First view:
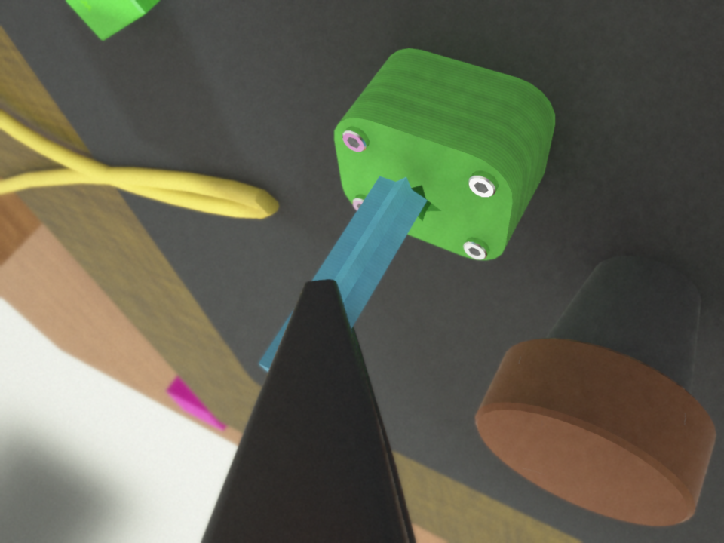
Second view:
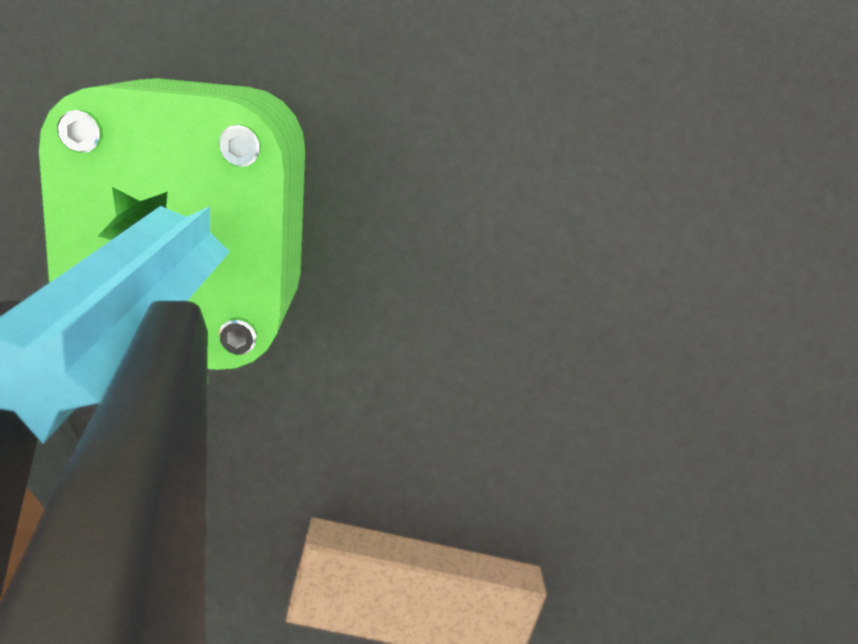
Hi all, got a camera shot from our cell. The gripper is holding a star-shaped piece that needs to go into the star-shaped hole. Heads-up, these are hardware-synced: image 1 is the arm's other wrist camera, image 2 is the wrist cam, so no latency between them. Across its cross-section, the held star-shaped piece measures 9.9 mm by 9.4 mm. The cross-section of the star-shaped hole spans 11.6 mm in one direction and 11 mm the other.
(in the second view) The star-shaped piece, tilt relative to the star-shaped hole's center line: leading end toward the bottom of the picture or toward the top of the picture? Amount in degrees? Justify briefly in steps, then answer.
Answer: Leading end at (189, 239)
30 mm back along its center line: (93, 326)
If it were straight, that would be at (98, 321)
The difference has a component of 5.2 px toward the bottom of the picture
At about 10.59 px/mm, that's 5.2 / 10.59 = 0.5 mm
Its tail end leans asin(0.5 / 30) = 1° that way, so its leading end points toward the top of the picture
Final answer: 1° up
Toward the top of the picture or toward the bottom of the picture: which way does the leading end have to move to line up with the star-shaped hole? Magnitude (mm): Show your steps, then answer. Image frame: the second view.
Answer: Leading end at (189, 239), star-shaped hole at (141, 226)
Gap along the axis ≈ 4.6 mm
Pushed straight in, it lands at (198, 230)
Its miss has a component of 5.0 px toward the bottom of the picture
Scale that way ≈ 7.54 px/mm
Offset = 5.0 / 7.54 = 0.7 mm
Final answer: 0.7 mm up
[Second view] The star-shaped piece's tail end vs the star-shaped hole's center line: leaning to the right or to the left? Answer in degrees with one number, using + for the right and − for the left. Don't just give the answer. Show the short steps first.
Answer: Leading end at (189, 239)
30 mm back along its center line: (93, 326)
If it were straight, that would be at (98, 321)
The difference has a component of 6.8 px to the left
At about 11.24 px/mm, that's 6.8 / 11.24 = 0.6 mm
Its tail end leans asin(0.6 / 30) = 1° that way, so its leading end points to the right
Final answer: -1
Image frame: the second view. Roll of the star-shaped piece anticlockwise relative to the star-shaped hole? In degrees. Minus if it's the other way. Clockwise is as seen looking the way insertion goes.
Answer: 5
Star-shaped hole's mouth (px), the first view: (413, 200)
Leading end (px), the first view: (401, 192)
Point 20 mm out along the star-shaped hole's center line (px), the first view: (365, 277)
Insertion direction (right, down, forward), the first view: [0.49, -0.75, 0.44]
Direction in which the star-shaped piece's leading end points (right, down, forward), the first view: [0.47, -0.77, 0.43]
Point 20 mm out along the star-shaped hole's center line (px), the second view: (79, 269)
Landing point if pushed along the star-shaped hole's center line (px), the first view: (413, 175)
